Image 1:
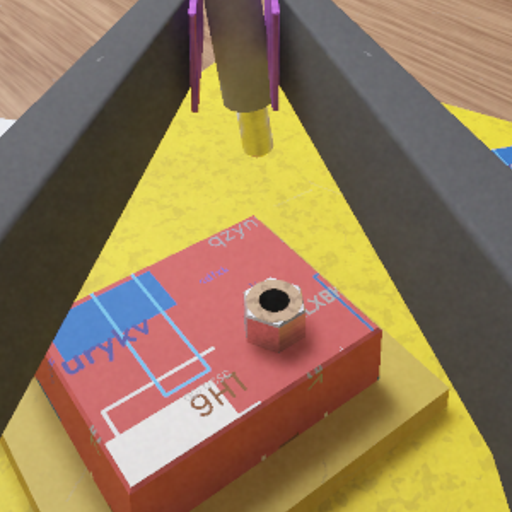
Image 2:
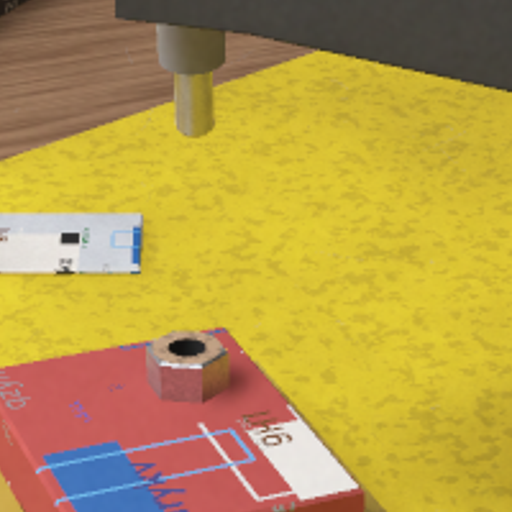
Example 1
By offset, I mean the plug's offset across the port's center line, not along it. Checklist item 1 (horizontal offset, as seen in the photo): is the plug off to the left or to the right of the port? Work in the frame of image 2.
Right
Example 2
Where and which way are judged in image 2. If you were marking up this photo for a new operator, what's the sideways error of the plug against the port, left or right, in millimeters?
Right, 2.0 mm
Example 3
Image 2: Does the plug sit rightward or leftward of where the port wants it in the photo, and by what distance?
Rightward, 2.0 mm
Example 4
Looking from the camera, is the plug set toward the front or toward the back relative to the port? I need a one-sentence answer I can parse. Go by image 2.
It is set toward the front.
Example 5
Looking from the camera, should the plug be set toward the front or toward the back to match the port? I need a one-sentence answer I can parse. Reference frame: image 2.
It should be set toward the back.
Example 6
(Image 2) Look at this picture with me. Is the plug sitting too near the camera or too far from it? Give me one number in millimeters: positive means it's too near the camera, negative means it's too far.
+3.6 mm
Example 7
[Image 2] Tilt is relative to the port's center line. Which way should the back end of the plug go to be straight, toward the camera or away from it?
Away from the camera, by 8°.
